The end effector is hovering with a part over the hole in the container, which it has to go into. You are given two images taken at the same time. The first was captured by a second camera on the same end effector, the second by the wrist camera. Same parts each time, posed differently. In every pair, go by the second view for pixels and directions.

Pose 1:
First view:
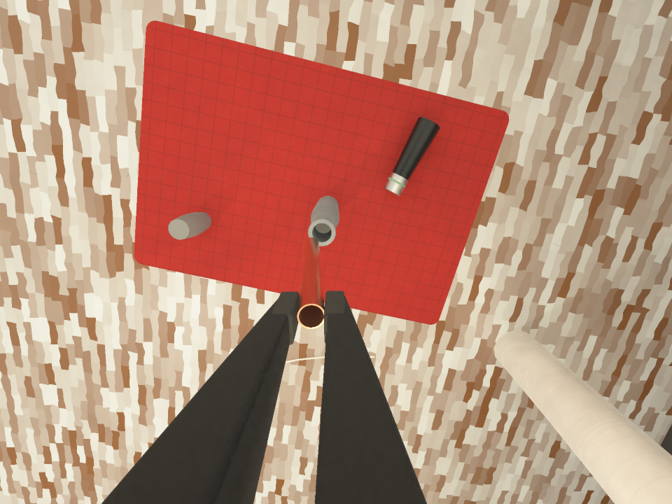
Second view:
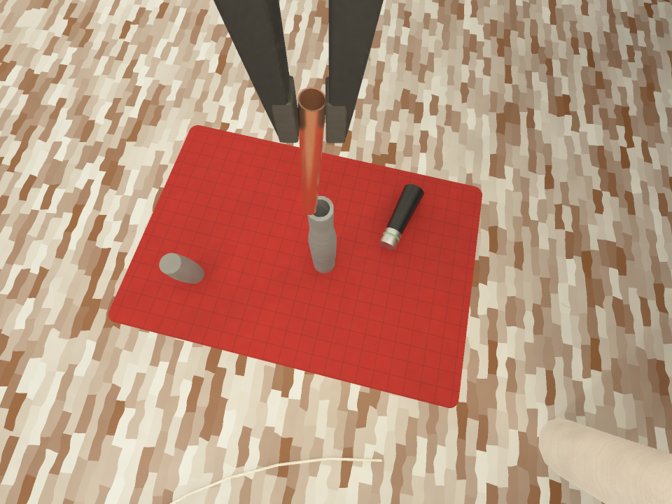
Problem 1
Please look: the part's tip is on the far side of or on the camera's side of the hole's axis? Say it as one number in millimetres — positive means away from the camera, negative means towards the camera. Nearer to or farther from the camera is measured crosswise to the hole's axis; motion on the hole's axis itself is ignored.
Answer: -4
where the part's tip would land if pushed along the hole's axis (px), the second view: (310, 215)
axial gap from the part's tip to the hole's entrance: 12 mm

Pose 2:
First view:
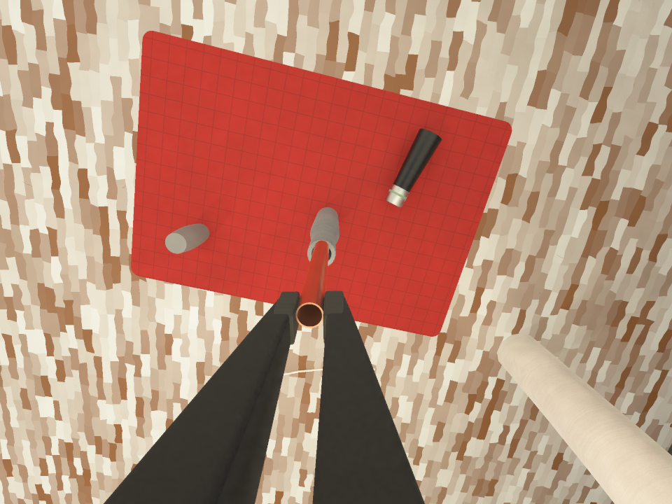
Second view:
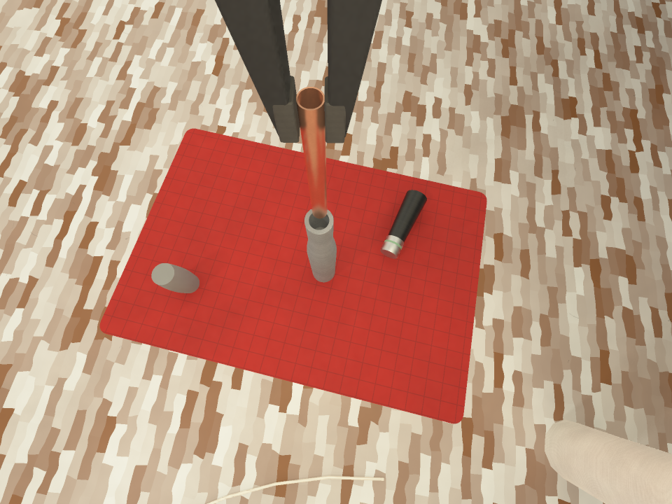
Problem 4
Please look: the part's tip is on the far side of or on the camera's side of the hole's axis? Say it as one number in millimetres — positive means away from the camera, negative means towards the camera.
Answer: 5
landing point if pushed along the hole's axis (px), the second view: (319, 213)
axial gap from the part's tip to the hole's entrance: 3 mm

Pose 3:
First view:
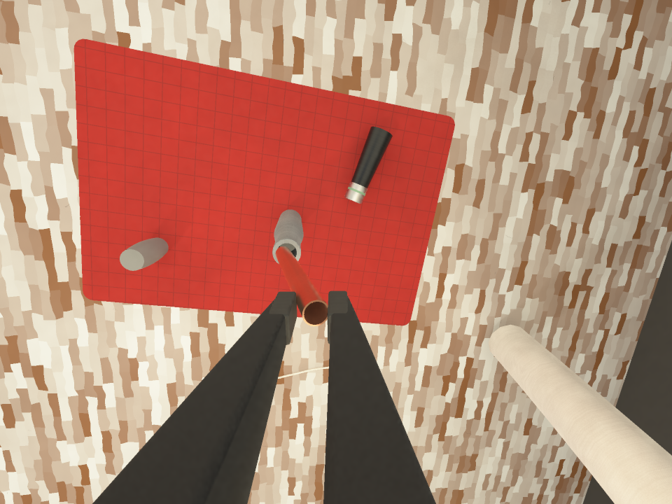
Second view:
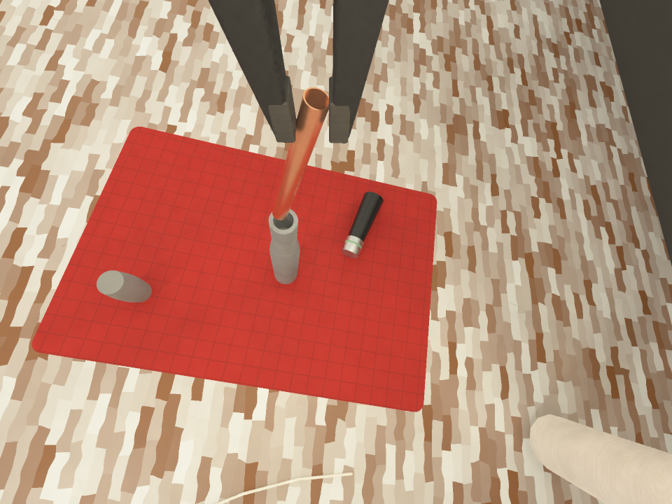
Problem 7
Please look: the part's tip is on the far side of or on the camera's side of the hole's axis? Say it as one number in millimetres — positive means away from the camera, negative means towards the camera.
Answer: 2
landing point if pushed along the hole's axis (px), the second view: (280, 218)
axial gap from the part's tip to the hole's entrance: 8 mm

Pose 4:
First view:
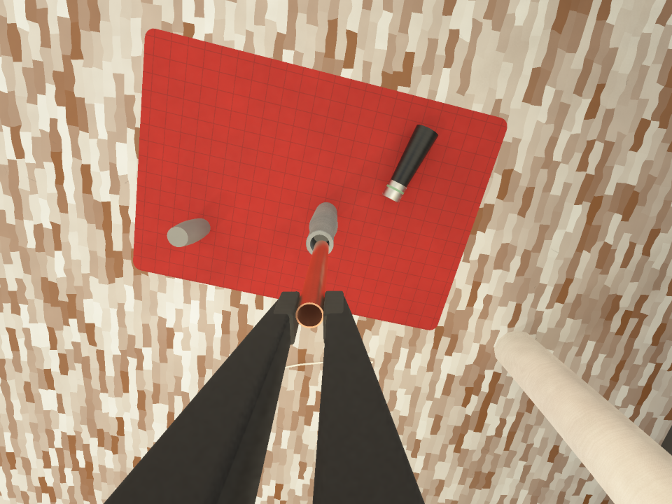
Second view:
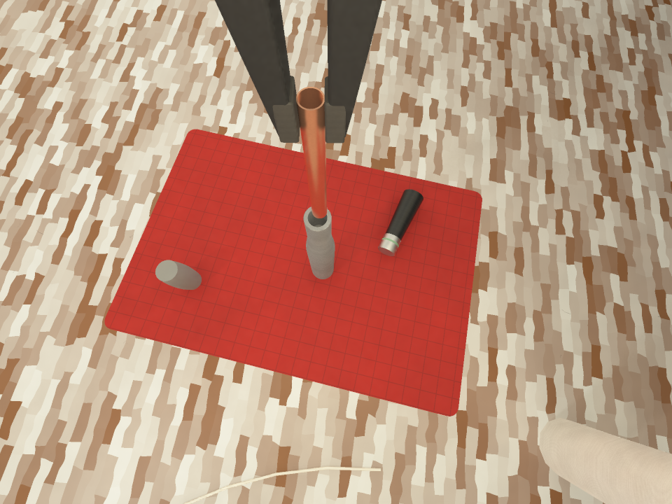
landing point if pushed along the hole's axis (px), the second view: (320, 217)
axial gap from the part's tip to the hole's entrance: 10 mm

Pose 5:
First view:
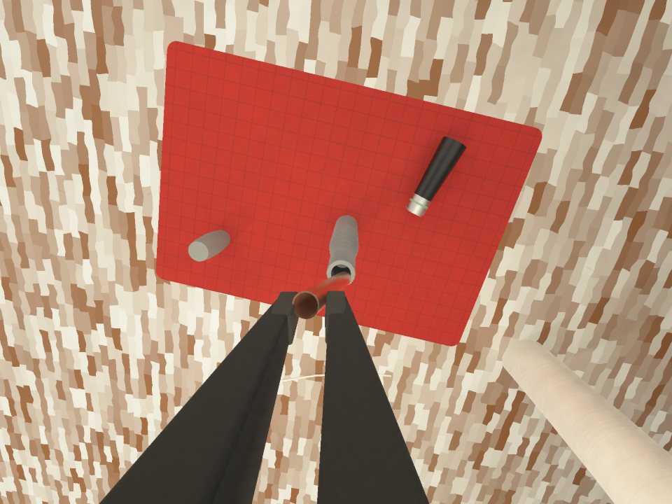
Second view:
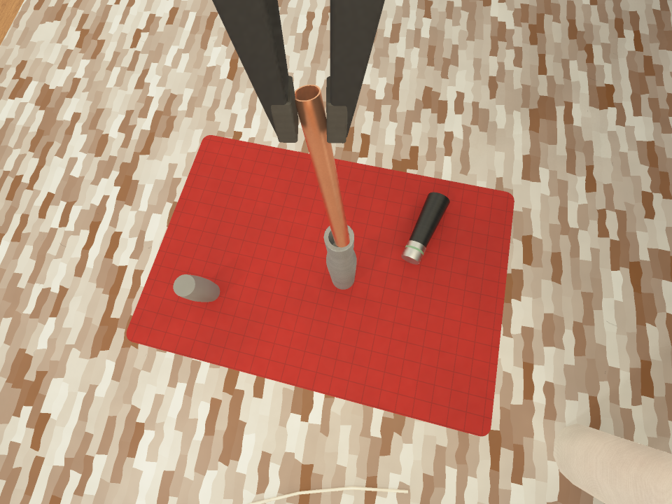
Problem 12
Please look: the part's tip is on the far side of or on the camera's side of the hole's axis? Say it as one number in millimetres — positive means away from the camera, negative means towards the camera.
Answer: -3
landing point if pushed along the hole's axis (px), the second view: (342, 241)
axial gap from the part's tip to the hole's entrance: 2 mm

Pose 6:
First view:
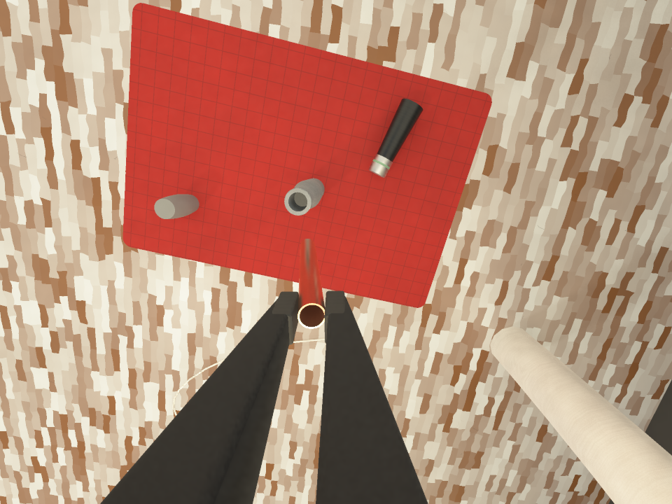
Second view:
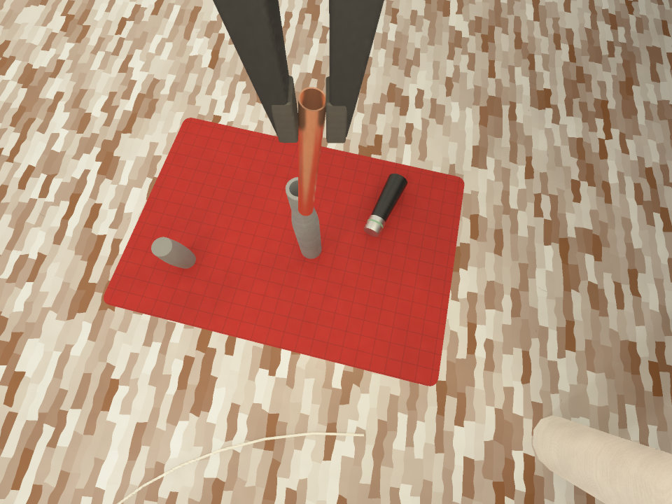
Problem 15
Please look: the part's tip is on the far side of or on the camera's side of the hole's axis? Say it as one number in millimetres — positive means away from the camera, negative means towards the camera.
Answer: -27
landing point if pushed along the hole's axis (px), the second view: (308, 221)
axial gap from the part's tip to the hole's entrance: 22 mm
